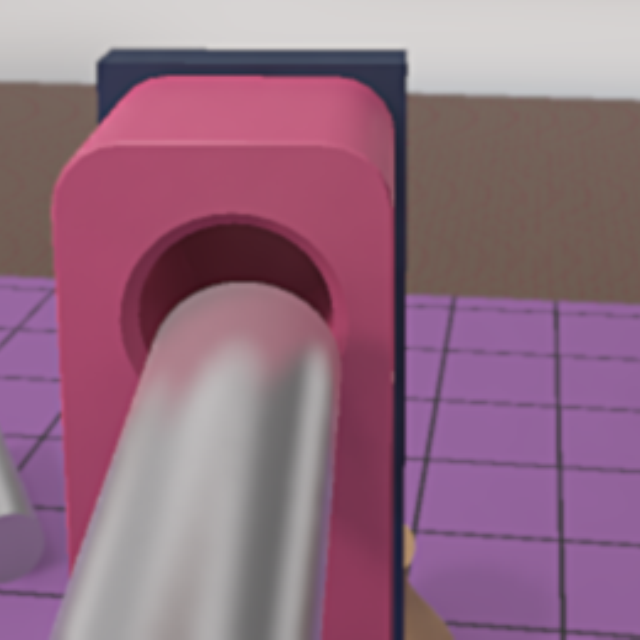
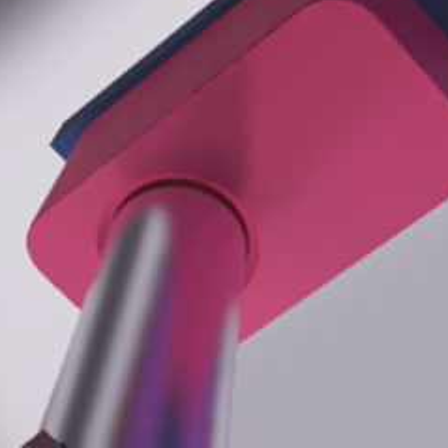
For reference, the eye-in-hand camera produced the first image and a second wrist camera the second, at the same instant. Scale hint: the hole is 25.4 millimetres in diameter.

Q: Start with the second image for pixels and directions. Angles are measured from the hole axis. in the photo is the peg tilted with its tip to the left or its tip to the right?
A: left
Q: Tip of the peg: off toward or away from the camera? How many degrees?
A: Away, 4°
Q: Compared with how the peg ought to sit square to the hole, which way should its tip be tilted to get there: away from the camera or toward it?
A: Toward it
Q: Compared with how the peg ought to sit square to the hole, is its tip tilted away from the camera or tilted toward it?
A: Away from the camera
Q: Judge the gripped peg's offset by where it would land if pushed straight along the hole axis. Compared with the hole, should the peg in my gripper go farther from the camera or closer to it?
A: It should go farther from the camera.
